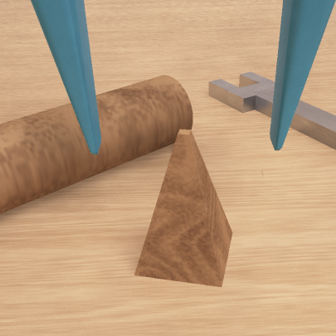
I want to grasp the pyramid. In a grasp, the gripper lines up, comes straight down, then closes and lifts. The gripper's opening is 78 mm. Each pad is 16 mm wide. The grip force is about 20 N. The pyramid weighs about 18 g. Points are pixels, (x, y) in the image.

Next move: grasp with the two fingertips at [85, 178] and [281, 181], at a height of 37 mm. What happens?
It's held firmly, and lifts cleanly.
